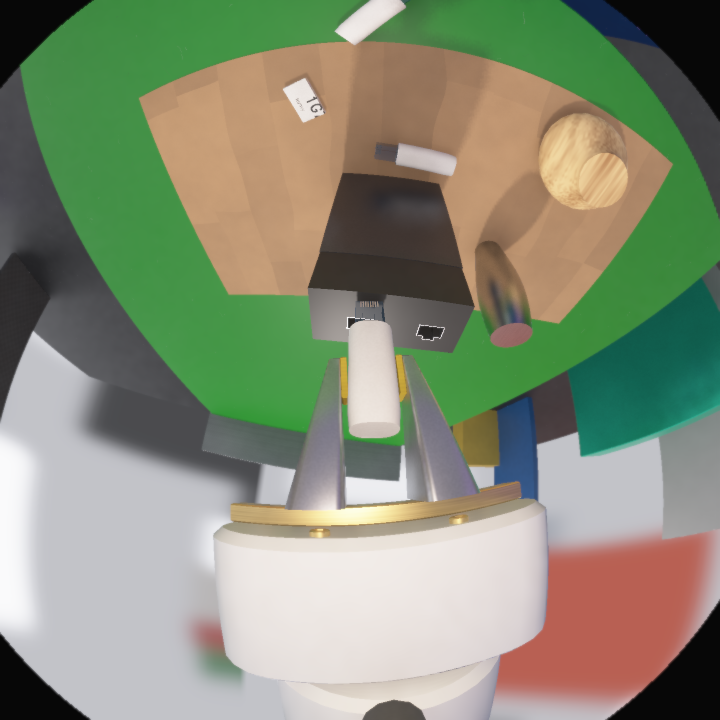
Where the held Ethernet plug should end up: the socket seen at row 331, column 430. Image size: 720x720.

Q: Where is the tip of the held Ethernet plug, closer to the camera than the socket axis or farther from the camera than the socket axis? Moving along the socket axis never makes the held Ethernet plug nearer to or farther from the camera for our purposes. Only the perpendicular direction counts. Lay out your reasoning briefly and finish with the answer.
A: Tip at (368, 306), socket at (430, 331)
Gap along the axis ≈ 2.3 mm
Pushed straight in, it lands at (369, 303)
Its miss has a component of 30.6 px closer to the camera
Scale that way ≈ 1.57 px/mm
Offset = 30.6 / 1.57 = 19.5 mm
Answer: Closer

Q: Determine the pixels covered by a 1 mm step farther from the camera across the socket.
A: 1.4

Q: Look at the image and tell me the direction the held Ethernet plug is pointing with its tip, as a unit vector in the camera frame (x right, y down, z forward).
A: [0.01, -0.79, 0.61]

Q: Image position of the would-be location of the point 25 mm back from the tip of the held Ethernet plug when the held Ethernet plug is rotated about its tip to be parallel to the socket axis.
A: (365, 352)

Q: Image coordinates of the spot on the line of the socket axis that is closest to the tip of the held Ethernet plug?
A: (430, 335)
